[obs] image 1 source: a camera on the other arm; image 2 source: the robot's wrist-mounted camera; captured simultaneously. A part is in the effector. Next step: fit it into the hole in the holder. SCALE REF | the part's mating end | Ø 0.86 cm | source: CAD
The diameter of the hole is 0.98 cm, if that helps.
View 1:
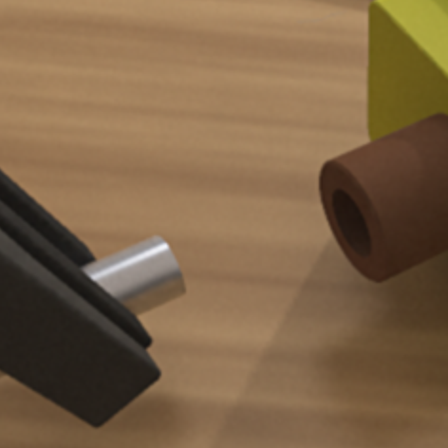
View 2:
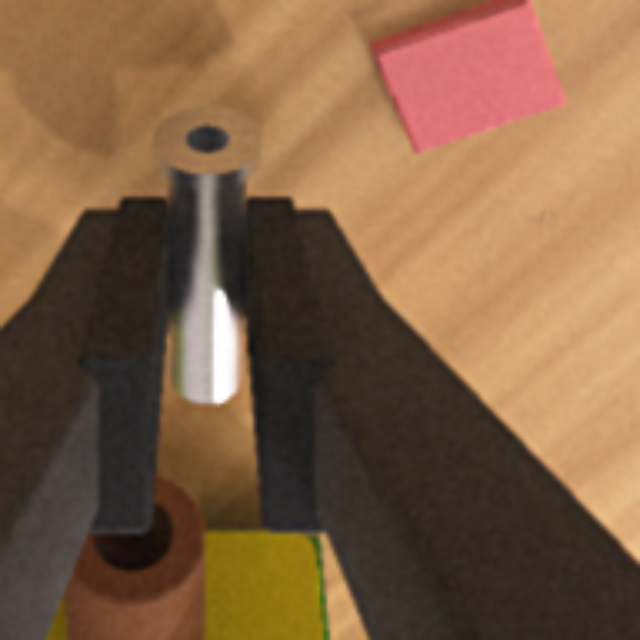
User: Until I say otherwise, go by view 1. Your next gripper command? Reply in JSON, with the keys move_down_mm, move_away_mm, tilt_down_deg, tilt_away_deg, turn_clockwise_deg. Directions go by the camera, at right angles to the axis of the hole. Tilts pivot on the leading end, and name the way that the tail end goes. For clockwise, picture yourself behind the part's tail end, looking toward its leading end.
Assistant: {"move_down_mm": 4.8, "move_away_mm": -8.0, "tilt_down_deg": 0, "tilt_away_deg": 0, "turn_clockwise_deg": 0}
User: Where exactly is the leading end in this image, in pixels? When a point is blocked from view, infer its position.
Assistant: [169, 265]
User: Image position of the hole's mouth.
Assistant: [351, 223]
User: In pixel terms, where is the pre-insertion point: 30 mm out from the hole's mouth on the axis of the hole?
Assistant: [146, 317]
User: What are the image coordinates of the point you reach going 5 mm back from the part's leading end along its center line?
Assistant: [135, 280]
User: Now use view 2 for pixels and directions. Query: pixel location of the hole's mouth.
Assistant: [133, 533]
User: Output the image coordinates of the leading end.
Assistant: [205, 372]
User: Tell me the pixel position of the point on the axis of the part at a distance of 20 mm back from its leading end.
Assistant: [206, 236]
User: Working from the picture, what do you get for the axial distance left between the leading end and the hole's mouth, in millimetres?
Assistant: 23
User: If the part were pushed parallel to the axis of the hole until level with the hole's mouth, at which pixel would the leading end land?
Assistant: [205, 509]
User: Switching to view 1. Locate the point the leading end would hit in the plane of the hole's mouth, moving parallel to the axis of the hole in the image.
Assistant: [317, 199]
